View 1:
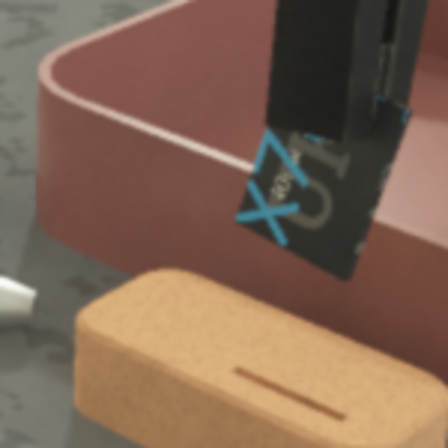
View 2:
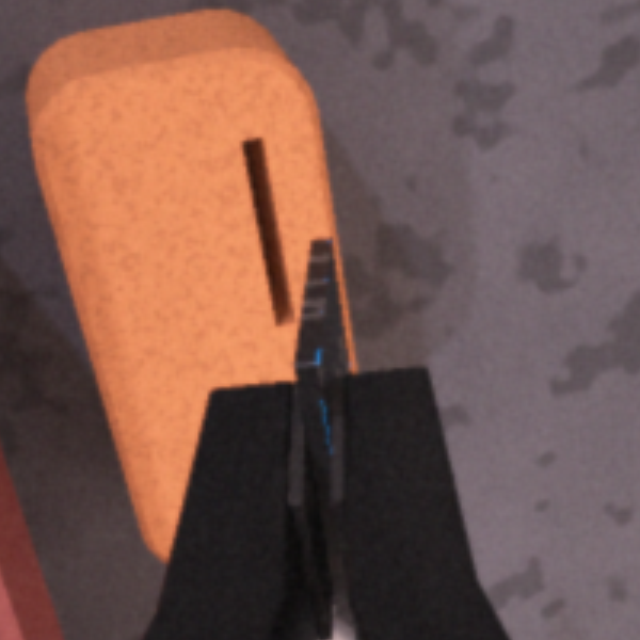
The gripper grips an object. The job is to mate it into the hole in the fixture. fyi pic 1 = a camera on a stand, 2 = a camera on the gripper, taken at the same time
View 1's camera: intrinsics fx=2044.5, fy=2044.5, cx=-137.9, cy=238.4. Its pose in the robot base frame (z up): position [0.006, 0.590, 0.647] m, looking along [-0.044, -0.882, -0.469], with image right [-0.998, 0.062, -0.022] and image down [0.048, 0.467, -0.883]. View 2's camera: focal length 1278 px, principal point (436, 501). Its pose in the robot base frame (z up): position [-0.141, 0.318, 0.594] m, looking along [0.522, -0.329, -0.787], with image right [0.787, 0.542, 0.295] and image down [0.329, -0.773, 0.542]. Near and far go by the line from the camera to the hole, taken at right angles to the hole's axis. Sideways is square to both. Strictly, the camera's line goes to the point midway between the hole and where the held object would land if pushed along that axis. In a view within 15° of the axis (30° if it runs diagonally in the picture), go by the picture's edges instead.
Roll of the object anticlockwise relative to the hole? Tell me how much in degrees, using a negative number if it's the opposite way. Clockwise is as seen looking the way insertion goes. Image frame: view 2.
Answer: -1
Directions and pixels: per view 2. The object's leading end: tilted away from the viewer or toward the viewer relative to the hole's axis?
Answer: away
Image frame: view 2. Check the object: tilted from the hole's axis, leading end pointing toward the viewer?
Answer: no
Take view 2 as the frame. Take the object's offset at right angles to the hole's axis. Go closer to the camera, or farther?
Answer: Closer.
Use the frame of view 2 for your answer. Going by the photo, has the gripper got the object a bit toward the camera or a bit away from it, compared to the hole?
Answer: A bit away from the camera, 1 mm.
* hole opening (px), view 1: (288, 393)
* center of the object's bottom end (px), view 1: (291, 251)
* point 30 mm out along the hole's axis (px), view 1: (301, 247)
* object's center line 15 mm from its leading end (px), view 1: (319, 173)
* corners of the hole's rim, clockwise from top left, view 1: (229, 371), (237, 365), (349, 416), (340, 422)
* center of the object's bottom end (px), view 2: (337, 348)
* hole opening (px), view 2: (269, 236)
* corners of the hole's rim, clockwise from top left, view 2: (240, 141), (262, 136), (295, 322), (276, 327)
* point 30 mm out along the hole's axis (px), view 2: (325, 345)
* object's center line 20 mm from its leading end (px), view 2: (332, 432)
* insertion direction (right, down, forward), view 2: [-0.30, -0.54, 0.79]
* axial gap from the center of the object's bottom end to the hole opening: 29 mm
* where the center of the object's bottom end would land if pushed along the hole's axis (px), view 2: (281, 241)
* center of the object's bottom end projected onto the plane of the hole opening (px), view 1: (278, 394)
